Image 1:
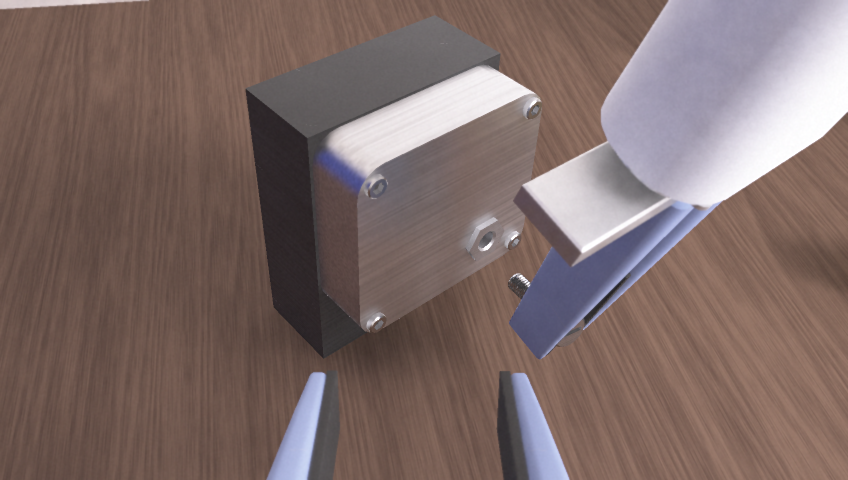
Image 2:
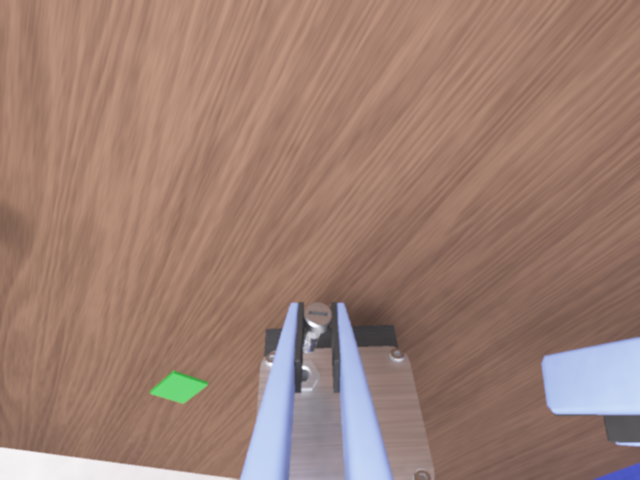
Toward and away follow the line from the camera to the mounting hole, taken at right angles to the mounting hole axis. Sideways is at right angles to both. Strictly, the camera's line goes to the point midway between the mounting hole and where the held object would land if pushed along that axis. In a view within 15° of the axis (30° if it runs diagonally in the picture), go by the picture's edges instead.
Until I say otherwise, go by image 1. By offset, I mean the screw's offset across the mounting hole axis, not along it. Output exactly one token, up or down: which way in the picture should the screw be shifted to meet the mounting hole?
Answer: up

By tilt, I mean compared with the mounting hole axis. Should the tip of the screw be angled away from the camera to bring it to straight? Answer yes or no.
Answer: no

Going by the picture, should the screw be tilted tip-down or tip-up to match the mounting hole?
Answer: tip-down
